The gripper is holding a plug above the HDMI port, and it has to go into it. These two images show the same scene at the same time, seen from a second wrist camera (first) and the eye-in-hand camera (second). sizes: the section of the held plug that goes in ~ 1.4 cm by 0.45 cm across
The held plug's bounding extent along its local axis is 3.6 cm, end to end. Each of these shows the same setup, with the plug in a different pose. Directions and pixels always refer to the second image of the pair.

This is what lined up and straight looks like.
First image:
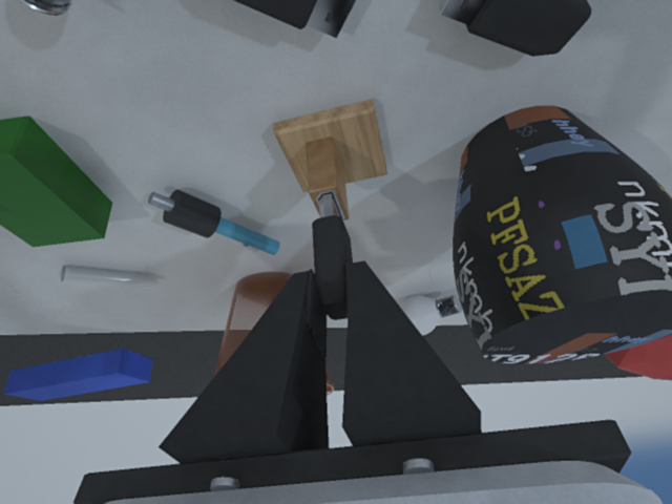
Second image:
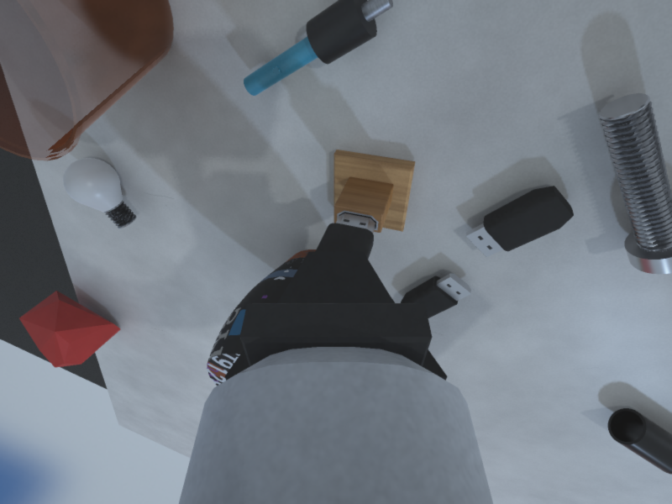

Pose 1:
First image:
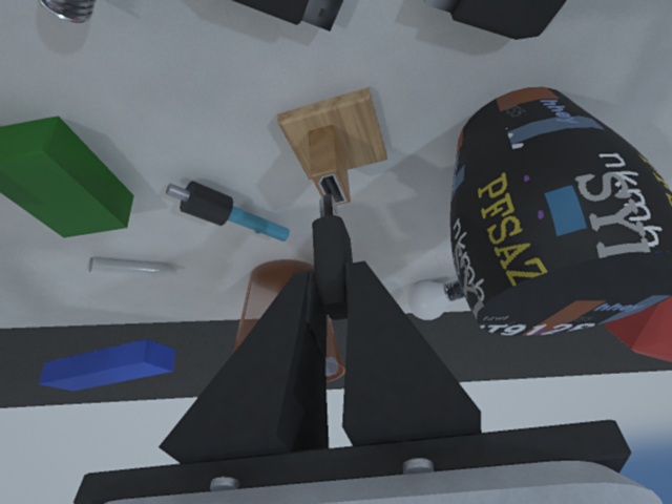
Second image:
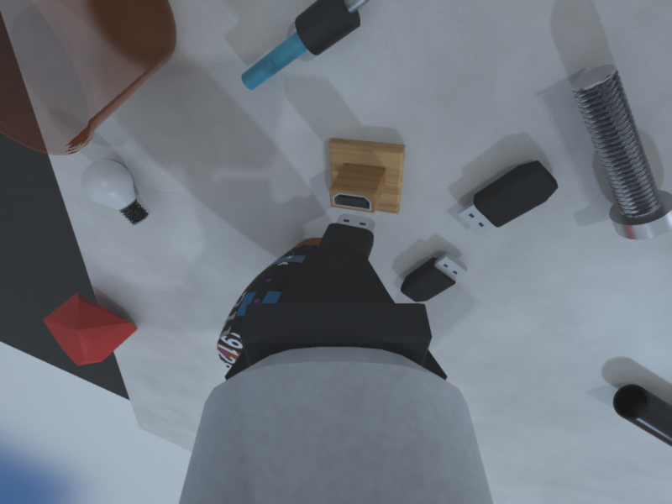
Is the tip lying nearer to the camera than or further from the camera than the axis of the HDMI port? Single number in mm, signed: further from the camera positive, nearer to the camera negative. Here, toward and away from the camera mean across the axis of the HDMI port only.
-2

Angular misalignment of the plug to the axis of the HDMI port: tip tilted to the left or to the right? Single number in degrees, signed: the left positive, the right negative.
0.0

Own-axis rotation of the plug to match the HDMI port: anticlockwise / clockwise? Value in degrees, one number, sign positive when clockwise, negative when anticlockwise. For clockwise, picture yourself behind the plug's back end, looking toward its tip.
-2.9

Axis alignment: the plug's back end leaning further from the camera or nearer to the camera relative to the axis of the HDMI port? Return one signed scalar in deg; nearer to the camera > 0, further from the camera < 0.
0.0
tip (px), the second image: (357, 220)
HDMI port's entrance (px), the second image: (351, 201)
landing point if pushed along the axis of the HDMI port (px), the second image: (364, 203)
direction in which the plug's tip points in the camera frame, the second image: [0.30, -0.66, 0.69]
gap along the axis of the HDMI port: 11 mm

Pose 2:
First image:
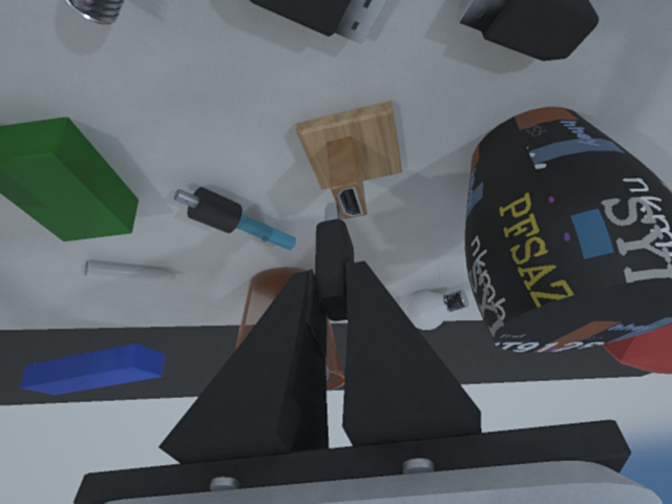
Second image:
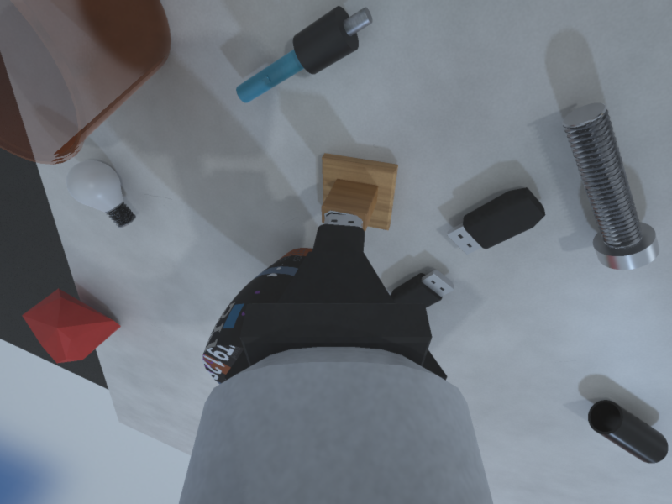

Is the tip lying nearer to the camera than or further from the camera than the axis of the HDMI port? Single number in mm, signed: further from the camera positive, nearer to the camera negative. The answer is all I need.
-5

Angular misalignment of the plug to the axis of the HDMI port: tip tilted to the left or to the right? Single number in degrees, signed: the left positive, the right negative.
9.9

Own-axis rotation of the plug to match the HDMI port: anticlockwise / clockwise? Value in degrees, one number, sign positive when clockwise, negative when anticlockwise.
0.0

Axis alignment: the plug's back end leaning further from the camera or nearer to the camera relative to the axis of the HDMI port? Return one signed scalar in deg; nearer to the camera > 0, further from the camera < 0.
4.2
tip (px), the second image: (343, 219)
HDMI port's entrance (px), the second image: (343, 219)
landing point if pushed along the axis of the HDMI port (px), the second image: (348, 209)
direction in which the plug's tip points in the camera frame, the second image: [0.12, -0.68, 0.72]
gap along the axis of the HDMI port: 6 mm
